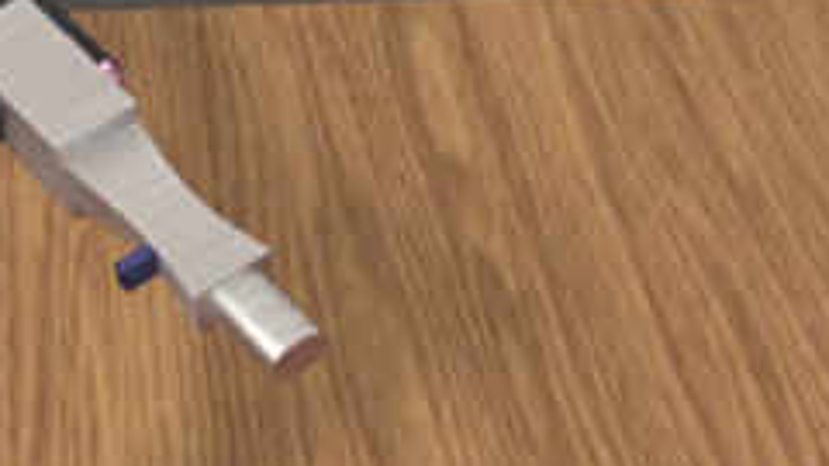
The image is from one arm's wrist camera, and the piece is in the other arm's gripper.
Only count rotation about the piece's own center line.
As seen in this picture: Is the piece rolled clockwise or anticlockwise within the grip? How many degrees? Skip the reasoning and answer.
Anticlockwise, 12 degrees
